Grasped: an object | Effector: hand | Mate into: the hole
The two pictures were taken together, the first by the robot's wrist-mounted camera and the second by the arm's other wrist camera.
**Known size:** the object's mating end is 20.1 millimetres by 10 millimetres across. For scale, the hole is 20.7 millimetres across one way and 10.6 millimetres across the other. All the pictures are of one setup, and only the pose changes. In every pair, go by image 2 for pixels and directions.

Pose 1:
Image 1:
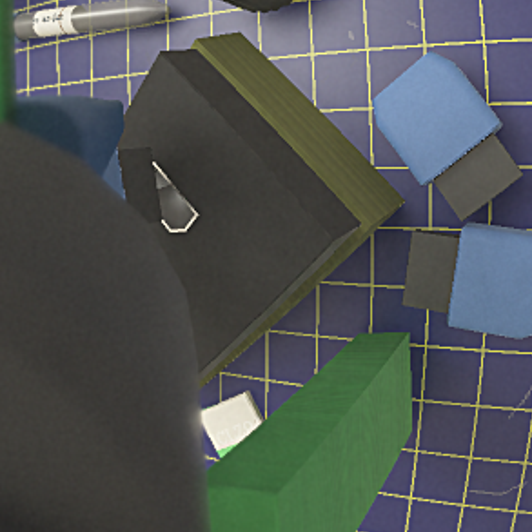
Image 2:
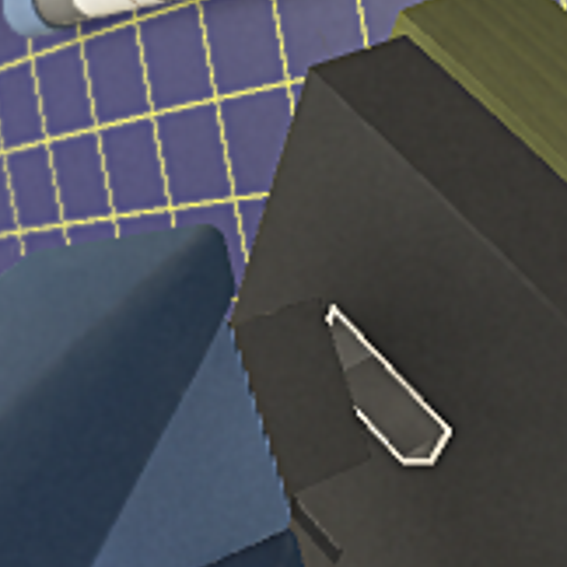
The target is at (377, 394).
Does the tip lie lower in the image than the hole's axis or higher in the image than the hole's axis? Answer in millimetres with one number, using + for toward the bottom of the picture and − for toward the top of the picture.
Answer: -4.7

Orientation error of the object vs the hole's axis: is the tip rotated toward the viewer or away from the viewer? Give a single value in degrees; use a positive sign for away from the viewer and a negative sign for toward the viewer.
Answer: -3

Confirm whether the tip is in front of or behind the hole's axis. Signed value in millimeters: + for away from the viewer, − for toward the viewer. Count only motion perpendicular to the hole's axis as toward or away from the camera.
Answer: -2.6
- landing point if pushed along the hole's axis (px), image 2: (368, 356)
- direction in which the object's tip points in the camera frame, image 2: [0.76, -0.32, 0.57]
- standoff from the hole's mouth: 7.3 mm

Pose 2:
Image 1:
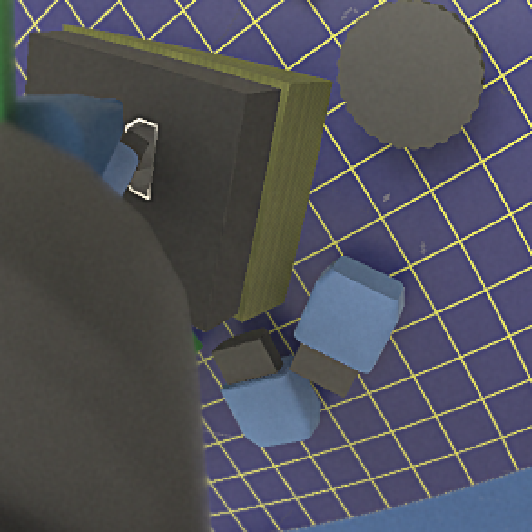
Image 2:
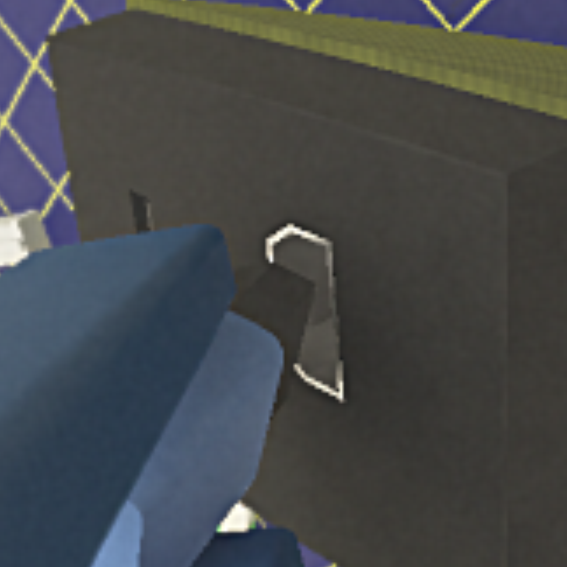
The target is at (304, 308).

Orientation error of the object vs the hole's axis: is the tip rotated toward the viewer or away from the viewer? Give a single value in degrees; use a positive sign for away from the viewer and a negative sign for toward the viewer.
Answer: +13

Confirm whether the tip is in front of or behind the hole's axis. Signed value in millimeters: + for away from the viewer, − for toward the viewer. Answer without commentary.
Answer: +2.2
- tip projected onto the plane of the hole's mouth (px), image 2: (294, 310)
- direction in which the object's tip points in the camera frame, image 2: [0.37, -0.59, 0.72]
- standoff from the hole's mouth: 4.4 mm

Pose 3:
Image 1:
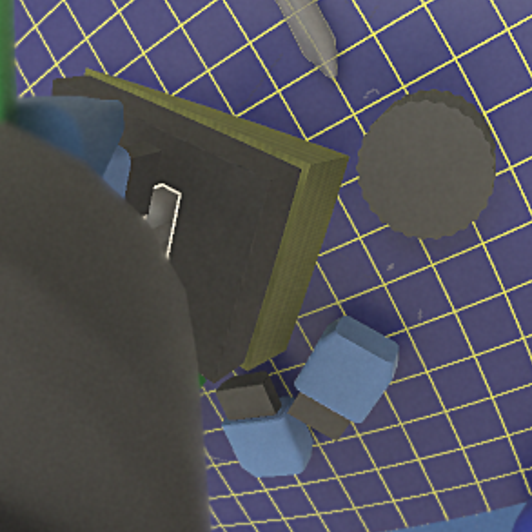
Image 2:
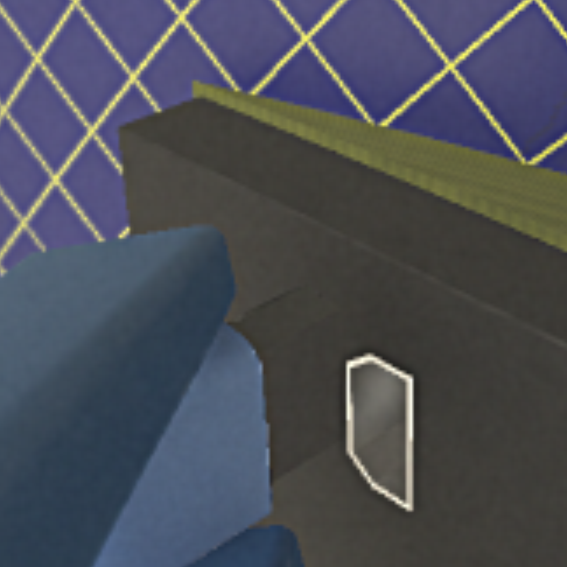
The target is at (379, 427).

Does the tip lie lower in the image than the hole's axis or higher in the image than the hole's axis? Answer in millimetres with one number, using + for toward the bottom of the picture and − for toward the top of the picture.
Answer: -11.9

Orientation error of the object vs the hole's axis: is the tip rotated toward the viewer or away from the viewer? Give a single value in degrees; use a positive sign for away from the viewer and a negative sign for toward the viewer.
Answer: -4

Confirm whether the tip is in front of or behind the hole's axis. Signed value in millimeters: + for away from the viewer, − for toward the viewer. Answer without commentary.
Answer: -11.0
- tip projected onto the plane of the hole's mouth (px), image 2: (374, 323)
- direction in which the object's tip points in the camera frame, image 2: [0.70, -0.44, 0.57]
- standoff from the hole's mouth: 9.9 mm

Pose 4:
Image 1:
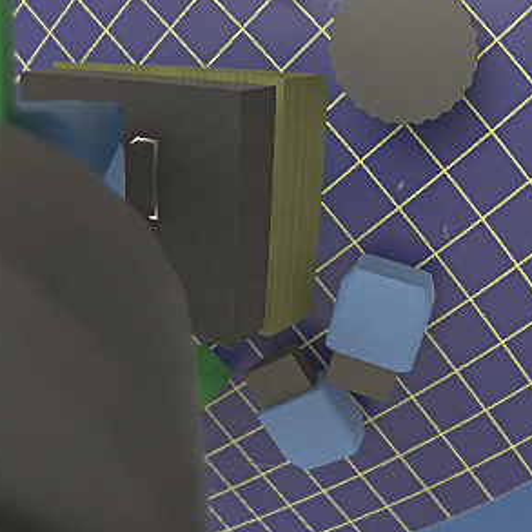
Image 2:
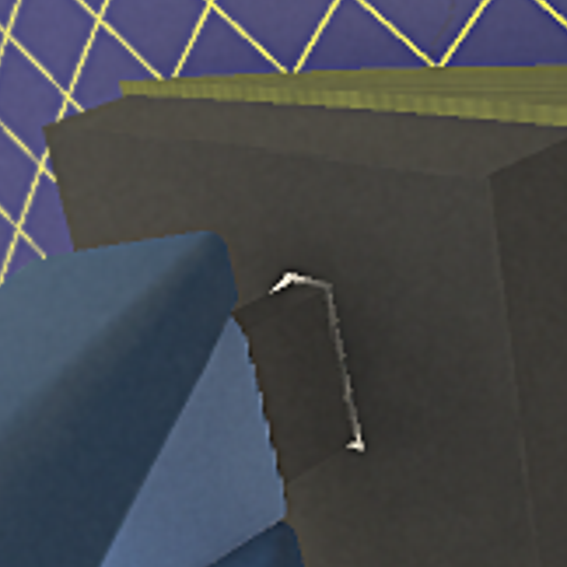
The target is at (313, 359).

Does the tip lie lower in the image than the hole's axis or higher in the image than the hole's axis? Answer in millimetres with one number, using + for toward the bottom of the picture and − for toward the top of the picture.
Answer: 0.0

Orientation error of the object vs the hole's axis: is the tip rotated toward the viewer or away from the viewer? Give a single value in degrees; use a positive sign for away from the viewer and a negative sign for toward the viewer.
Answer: 0

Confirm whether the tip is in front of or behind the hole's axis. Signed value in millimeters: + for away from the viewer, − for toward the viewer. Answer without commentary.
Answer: 0.0
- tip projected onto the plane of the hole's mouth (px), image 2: (313, 359)
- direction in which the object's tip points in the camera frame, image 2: [0.67, -0.42, 0.62]
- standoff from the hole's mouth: 0.1 mm
